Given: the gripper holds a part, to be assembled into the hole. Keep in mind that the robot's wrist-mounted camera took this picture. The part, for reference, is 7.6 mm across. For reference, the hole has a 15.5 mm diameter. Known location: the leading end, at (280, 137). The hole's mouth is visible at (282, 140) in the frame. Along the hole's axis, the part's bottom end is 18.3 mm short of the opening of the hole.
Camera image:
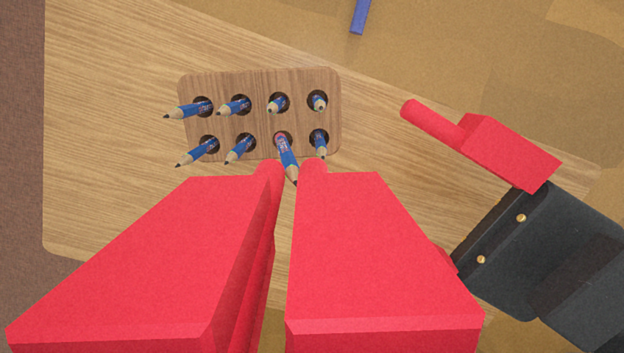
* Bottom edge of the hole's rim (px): (282, 150)
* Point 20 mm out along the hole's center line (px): (280, 146)
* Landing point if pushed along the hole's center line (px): (282, 132)
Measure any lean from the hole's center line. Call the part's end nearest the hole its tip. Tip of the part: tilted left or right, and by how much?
Left by 9°
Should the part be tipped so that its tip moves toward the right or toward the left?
Its tip should move toward the right.
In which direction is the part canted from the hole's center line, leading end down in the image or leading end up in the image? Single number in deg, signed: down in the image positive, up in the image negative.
0
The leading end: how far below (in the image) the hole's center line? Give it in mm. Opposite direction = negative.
-6
